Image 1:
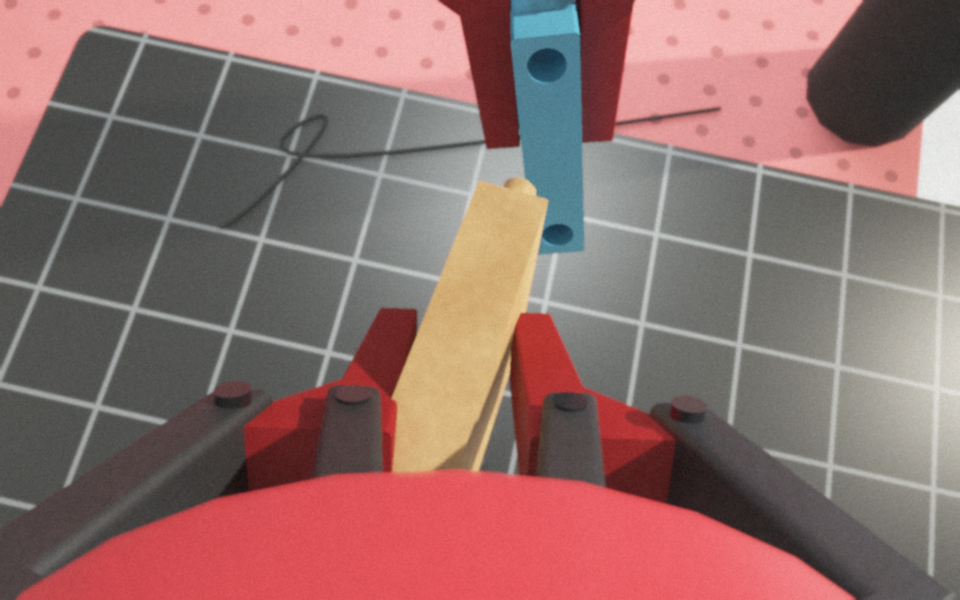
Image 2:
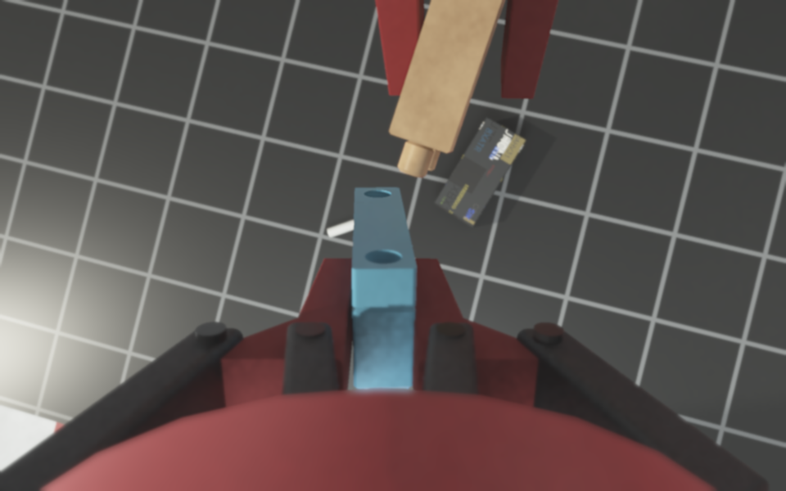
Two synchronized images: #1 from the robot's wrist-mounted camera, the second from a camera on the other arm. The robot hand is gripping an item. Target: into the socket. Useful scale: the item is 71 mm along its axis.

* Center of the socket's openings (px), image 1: (552, 160)
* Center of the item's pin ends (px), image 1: (512, 247)
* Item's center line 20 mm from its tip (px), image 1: (480, 336)
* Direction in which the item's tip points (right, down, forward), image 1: [0.30, -0.84, 0.45]
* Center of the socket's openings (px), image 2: (380, 220)
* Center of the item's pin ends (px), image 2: (417, 170)
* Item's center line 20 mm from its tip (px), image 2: (447, 82)
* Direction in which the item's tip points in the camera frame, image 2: [-0.31, 0.93, 0.19]
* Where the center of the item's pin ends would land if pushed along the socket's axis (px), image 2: (417, 199)
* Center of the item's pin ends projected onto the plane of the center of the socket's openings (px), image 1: (511, 223)
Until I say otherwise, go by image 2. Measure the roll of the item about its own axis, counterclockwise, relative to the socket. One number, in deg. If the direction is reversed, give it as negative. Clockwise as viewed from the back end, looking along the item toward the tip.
-11
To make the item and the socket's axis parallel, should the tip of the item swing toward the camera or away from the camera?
Away
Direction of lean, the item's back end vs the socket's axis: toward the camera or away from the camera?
Away
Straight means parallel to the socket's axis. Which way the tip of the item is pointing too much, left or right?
It points too much to the left.
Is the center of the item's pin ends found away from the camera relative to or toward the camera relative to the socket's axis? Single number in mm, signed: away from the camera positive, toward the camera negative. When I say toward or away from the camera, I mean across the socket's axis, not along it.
+15.4
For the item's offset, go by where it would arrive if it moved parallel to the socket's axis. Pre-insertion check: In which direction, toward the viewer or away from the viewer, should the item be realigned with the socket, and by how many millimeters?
Toward the viewer, 15.4 mm
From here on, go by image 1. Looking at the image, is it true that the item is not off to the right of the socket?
Yes
